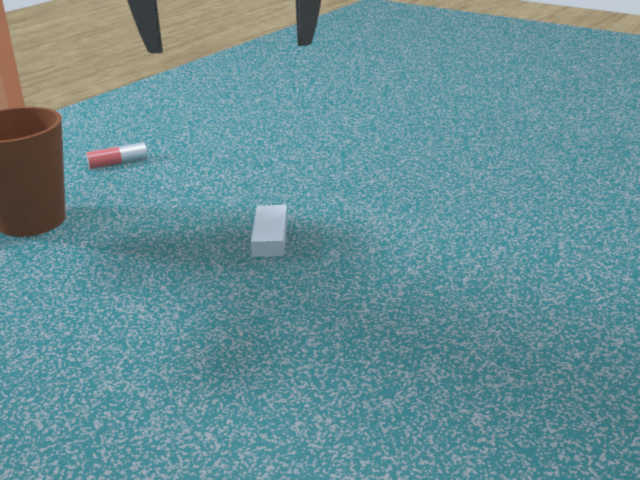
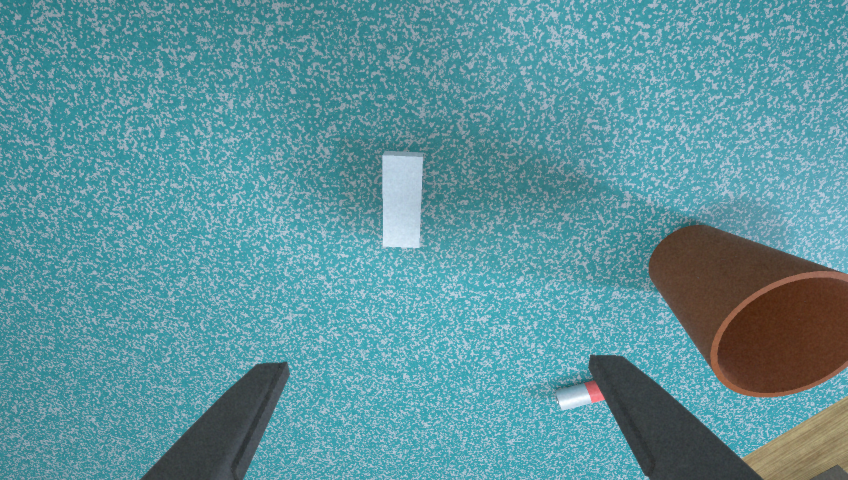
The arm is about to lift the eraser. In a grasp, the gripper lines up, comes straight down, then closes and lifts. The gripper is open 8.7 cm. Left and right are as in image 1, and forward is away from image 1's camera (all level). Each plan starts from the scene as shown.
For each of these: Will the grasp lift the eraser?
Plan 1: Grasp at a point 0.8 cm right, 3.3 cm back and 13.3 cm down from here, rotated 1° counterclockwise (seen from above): No
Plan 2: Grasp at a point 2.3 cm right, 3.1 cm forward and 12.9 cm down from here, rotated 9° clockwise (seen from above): No
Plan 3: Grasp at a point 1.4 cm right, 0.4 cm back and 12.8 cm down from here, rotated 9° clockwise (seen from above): Yes
